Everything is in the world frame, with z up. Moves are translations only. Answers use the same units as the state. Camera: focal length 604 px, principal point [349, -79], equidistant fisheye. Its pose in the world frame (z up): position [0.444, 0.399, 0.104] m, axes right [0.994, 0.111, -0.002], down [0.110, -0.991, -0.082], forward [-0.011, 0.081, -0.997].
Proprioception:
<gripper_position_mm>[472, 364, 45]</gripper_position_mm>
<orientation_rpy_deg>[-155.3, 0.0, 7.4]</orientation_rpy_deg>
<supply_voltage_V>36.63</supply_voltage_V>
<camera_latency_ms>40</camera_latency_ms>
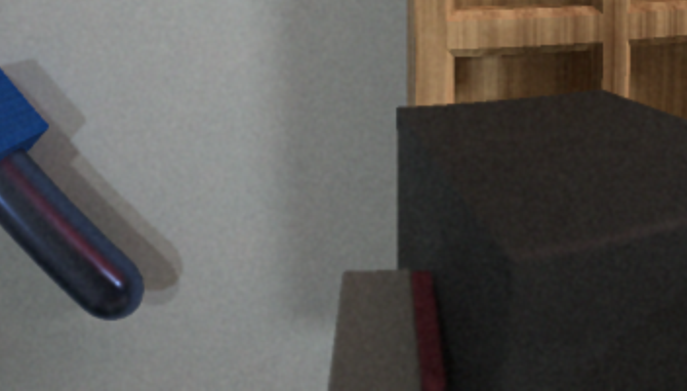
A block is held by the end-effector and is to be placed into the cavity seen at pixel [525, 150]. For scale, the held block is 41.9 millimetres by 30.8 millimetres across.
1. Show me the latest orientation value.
[-155.3, 0.0, 7.4]
